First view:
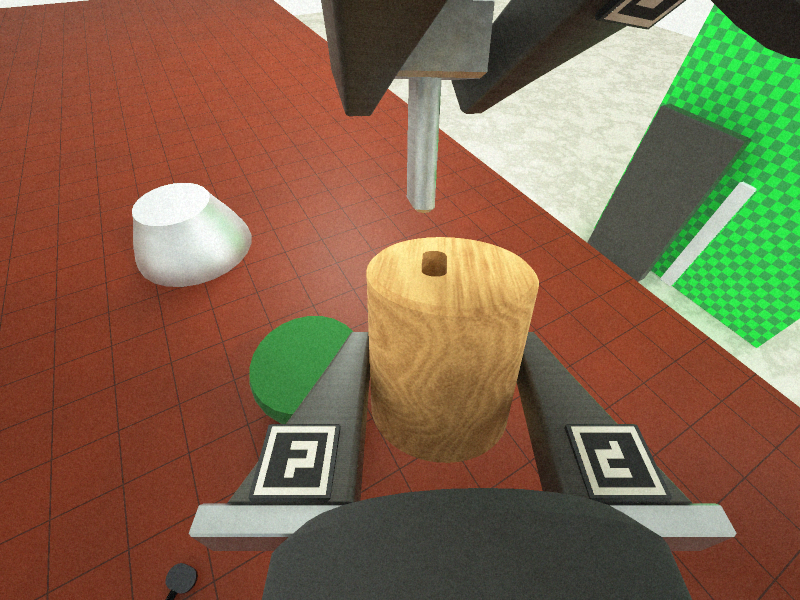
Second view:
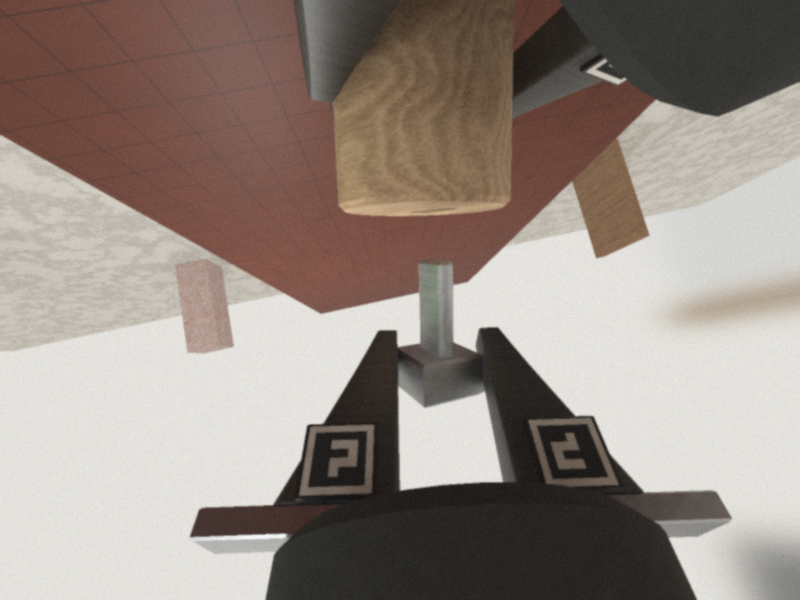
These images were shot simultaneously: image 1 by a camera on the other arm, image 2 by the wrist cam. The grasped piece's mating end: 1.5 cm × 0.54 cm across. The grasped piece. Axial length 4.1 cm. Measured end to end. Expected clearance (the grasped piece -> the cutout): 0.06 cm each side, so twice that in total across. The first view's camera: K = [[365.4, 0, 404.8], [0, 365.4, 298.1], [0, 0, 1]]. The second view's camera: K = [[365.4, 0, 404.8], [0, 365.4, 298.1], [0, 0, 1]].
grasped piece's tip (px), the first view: (419, 205)
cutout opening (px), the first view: (434, 262)
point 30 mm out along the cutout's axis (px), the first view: (442, 139)
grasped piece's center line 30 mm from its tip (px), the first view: (424, 66)
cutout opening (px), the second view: (432, 210)
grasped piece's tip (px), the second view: (435, 260)
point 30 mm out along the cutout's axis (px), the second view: (434, 317)
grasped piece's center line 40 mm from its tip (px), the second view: (436, 387)
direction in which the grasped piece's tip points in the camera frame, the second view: [-0.03, -0.99, -0.17]
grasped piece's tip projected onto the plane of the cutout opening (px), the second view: (434, 212)
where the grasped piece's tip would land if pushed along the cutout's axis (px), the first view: (417, 255)

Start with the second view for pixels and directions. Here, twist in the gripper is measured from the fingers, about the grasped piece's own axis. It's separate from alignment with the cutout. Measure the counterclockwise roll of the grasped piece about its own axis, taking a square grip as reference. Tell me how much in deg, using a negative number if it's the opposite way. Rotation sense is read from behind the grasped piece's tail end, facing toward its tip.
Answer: -25

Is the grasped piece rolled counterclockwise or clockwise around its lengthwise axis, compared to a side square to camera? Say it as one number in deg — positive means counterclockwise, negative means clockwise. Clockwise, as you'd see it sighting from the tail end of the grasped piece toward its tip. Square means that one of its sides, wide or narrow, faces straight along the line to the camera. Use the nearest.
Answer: -30

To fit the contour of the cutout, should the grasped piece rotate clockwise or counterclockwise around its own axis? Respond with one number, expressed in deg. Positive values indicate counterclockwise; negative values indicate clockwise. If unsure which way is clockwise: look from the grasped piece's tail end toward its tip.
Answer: -13

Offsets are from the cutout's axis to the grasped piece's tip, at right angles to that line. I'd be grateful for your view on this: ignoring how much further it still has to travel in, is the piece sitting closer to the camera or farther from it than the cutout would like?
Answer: farther

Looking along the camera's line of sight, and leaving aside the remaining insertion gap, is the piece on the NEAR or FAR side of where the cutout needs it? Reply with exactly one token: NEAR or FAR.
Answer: FAR
